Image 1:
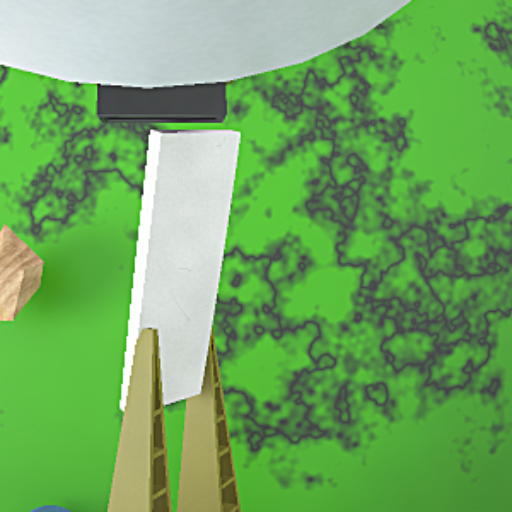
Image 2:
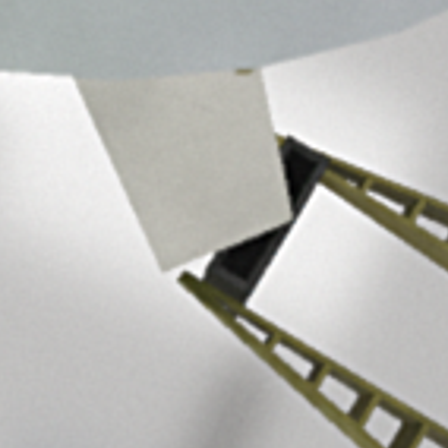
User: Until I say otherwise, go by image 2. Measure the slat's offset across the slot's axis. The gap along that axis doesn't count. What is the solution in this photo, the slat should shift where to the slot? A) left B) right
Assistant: B

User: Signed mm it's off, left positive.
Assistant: 9.4 mm

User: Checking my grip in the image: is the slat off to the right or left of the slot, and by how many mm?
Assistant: Left, 9.4 mm

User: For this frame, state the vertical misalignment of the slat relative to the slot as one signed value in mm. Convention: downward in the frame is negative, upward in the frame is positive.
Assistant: -5.3 mm

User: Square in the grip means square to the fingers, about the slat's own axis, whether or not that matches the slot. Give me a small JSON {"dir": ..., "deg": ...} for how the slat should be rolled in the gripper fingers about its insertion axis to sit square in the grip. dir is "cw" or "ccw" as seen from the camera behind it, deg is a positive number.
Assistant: {"dir": "cw", "deg": 19}

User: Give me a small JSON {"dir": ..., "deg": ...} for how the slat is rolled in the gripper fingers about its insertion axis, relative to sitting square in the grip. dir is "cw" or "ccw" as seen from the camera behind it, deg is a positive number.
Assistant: {"dir": "ccw", "deg": 19}

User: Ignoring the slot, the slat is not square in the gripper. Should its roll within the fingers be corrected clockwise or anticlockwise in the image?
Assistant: Clockwise

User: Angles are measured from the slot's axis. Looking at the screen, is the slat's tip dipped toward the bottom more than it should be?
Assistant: Yes

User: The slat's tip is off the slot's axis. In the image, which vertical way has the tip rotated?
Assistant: Down

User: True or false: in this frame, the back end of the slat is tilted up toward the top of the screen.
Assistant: True

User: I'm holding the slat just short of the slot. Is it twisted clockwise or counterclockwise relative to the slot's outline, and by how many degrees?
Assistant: Clockwise, 37 degrees.

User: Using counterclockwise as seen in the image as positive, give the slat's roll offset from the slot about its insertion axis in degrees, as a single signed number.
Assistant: -37

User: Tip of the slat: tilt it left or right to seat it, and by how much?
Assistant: Left by 12°

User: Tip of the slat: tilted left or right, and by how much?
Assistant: Right by 12°
